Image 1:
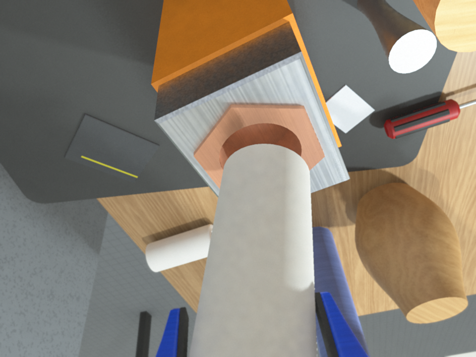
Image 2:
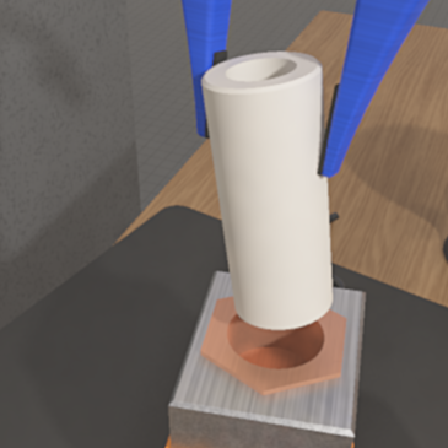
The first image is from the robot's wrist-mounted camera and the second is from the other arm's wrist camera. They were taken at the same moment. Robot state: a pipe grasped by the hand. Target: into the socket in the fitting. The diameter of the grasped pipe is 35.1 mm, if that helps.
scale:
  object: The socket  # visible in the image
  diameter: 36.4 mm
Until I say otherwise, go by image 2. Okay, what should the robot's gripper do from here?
Swing the pipe's rear end 9° right and 5° towards the camera, pivoting on its leading end. Move the pipe 1.5 mm left and 2.2 mm towards the camera. Then guide it straight in.
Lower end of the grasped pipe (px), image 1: (265, 176)
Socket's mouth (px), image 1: (260, 156)
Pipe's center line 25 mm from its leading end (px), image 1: (262, 226)
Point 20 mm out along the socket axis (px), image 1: (266, 189)
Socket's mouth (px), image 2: (275, 334)
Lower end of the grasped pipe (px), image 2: (283, 299)
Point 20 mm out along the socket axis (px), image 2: (279, 292)
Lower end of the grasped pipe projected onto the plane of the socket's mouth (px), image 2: (280, 330)
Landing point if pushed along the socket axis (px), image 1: (261, 151)

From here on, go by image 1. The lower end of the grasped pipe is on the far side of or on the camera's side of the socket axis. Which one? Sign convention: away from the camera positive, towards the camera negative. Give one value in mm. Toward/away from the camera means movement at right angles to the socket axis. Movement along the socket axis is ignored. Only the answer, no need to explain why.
-2.5
